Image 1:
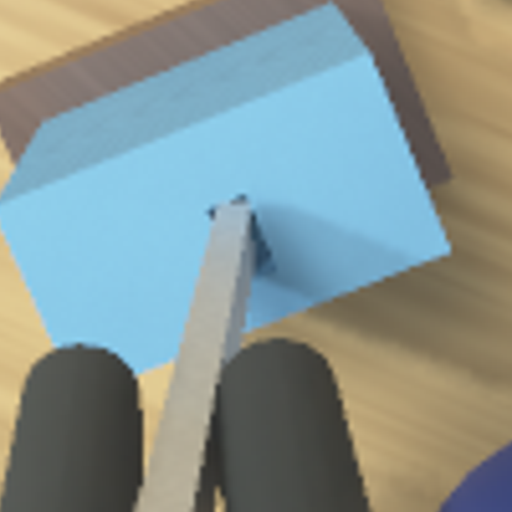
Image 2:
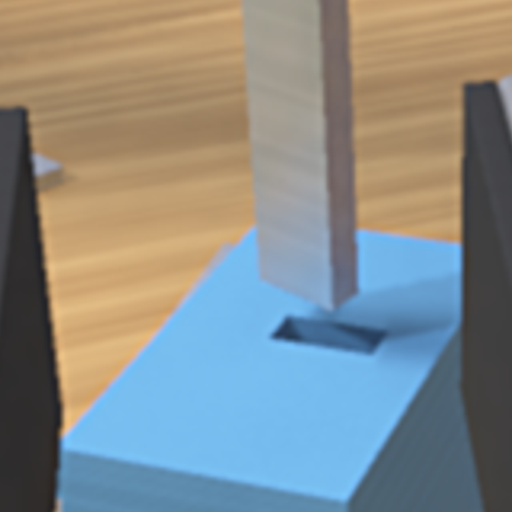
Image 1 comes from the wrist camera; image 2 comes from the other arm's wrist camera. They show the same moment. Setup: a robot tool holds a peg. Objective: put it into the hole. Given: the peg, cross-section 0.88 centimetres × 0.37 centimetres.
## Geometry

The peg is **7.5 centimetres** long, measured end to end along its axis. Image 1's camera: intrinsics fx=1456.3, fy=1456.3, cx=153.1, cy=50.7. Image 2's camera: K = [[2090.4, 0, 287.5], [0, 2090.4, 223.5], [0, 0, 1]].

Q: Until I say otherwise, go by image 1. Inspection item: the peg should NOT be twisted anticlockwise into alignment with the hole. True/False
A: False

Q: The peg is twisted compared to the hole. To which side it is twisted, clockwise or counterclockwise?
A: Clockwise

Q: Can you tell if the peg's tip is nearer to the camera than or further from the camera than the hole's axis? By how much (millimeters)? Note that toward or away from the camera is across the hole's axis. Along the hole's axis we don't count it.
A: 1.7 mm nearer

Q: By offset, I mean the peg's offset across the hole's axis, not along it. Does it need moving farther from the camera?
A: Yes.

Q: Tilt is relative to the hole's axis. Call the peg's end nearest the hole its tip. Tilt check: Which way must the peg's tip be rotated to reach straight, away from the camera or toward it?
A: The tip must be rotated 1.6° away from the camera.

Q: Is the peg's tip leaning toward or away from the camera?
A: It's leaning toward the camera.

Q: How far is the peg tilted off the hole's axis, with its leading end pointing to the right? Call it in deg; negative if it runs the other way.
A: 4.7

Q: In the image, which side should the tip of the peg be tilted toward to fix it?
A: Left

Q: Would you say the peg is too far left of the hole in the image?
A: Yes
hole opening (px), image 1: [242, 240]
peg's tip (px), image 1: [235, 237]
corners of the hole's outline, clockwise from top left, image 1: [206, 210], [245, 194], [278, 270], [239, 286]
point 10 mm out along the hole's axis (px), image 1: [244, 265]
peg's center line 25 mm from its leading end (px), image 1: [219, 314]
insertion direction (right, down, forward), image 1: [0.04, -0.15, 0.99]
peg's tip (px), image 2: [308, 288]
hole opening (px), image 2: [329, 334]
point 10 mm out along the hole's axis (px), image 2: [328, 235]
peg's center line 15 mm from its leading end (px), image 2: [301, 140]
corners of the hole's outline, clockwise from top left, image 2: [287, 314], [389, 330], [372, 355], [268, 338]
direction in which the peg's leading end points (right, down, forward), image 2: [0.05, 0.87, 0.49]
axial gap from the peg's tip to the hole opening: 4.5 mm
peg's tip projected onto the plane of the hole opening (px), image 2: [309, 332]
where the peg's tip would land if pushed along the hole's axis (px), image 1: [235, 227]

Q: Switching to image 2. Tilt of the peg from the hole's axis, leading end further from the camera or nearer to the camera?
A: further
